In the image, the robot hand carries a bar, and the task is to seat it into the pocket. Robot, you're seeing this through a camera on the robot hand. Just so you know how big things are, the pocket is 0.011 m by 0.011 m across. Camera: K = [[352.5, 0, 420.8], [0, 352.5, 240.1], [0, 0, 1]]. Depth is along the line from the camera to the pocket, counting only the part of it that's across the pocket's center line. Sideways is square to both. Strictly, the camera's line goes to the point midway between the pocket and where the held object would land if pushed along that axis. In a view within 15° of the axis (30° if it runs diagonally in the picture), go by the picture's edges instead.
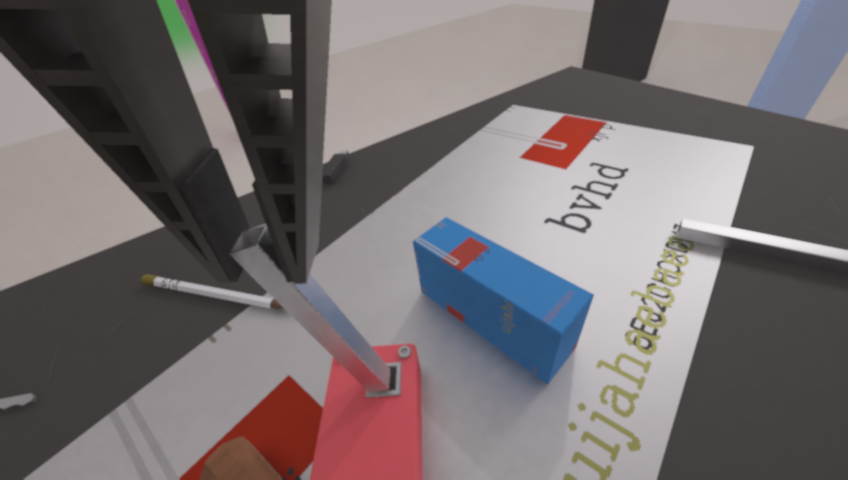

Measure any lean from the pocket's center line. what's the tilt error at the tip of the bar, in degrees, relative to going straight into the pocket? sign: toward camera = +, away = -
+6°
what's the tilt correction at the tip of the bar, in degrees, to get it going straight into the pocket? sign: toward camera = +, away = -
-6°
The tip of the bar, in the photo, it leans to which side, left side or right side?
right
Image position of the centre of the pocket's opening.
[383, 378]
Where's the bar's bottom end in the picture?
[379, 380]
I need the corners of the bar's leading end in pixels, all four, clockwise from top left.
[370, 371], [390, 368], [388, 389], [368, 392]
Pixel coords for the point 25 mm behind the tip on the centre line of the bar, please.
[354, 352]
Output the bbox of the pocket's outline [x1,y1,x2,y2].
[370, 366, 396, 391]
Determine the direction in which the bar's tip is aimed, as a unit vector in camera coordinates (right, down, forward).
[0.34, 0.70, 0.63]
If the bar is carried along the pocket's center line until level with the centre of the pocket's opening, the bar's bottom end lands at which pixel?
[380, 381]
